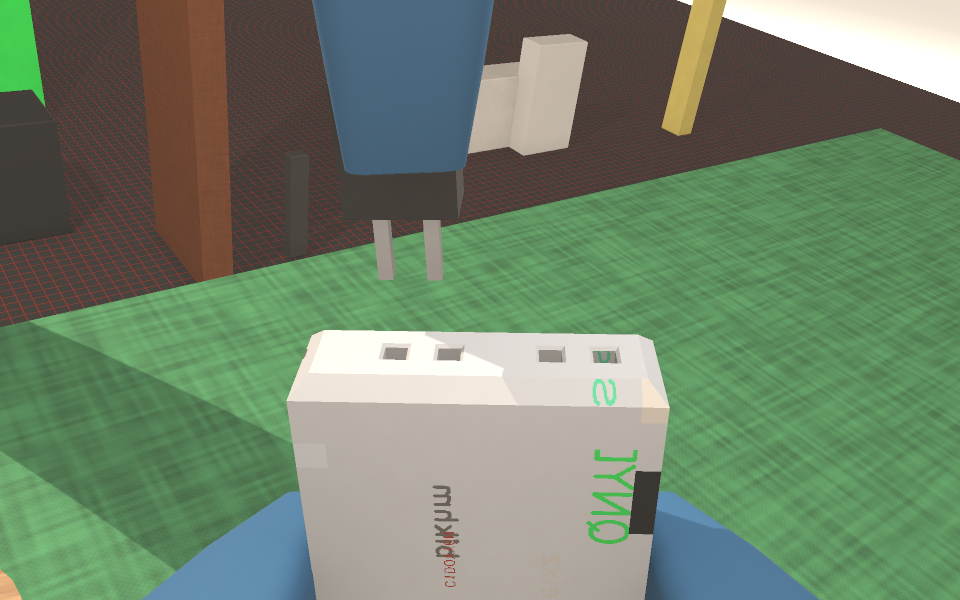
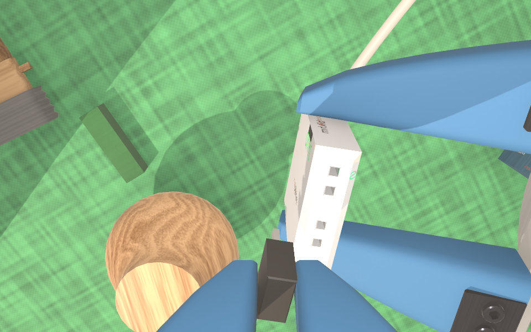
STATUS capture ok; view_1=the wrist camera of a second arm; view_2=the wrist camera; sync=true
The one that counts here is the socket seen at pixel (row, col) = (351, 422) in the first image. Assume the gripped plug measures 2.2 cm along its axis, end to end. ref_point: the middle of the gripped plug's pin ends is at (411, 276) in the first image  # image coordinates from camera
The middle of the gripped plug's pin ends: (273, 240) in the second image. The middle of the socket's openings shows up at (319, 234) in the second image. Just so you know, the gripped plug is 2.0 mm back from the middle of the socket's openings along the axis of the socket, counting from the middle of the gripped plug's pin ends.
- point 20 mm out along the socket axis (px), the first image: (412, 149)
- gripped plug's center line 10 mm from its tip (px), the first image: (403, 188)
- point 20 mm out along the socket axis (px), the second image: (328, 286)
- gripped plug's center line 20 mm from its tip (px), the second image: (276, 295)
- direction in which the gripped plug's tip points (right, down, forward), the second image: [-0.02, -0.43, 0.90]
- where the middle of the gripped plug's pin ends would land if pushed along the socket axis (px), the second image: (273, 235)
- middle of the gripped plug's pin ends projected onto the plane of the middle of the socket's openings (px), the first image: (412, 292)
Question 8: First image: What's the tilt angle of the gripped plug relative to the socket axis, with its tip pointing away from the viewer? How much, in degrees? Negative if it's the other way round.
+1
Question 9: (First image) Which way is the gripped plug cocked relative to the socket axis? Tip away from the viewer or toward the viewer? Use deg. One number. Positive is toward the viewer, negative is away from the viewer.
-1
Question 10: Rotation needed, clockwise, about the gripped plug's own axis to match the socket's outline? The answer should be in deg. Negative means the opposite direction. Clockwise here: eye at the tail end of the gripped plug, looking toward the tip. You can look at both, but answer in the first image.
-2
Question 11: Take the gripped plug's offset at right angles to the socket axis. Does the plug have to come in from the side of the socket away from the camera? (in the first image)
Yes
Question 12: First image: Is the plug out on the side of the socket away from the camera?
Yes
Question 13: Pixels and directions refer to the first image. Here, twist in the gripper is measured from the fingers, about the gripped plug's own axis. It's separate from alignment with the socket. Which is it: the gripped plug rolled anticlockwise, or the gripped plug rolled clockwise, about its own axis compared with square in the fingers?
clockwise
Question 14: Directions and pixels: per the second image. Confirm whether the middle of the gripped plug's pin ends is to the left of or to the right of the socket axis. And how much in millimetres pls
left, 11.3 mm
